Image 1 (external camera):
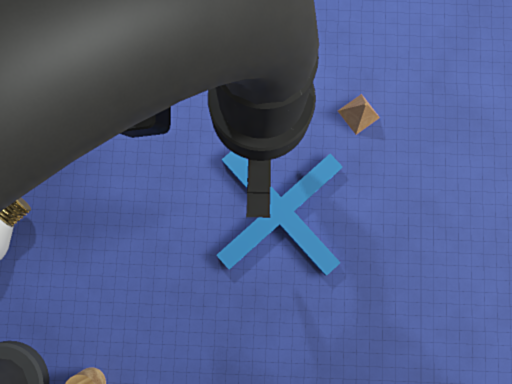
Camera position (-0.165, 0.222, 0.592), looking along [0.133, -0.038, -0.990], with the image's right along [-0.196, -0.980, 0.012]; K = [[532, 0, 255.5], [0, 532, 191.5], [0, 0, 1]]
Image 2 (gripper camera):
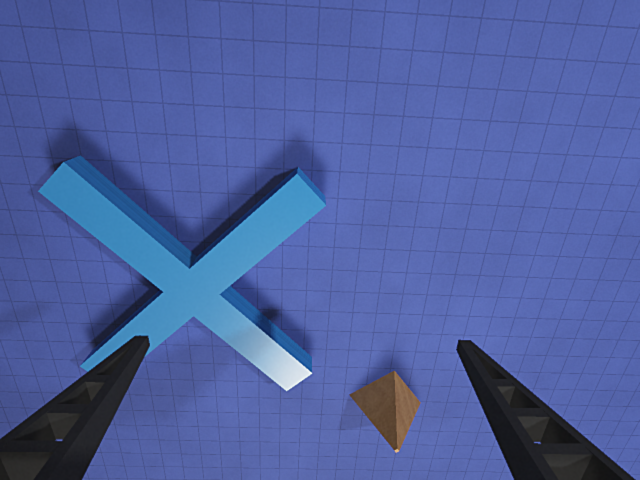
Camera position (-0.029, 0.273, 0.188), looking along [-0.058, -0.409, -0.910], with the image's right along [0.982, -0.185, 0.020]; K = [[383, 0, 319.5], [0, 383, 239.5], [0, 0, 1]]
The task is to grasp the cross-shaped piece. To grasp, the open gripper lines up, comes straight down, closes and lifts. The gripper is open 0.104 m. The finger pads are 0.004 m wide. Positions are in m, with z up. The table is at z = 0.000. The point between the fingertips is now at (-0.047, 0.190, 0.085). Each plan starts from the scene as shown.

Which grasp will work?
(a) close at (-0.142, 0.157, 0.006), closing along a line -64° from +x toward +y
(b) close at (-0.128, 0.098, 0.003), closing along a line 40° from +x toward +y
(a)

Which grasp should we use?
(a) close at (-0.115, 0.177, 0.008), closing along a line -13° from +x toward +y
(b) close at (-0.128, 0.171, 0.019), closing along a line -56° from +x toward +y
(a)

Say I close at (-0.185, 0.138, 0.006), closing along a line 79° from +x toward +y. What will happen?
It slips out as the fingers close.

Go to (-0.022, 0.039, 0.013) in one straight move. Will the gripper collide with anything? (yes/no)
no

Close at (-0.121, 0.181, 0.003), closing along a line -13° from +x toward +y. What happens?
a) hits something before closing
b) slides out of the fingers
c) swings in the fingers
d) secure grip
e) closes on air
d

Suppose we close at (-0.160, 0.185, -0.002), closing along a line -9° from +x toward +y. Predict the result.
A finger hits the cross-shaped piece on the way in.

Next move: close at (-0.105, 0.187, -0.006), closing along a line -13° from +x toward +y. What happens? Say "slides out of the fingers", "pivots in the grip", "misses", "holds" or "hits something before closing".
hits something before closing

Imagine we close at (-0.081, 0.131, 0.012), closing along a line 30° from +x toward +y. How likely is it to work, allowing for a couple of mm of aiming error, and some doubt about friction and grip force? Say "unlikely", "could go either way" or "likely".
could go either way
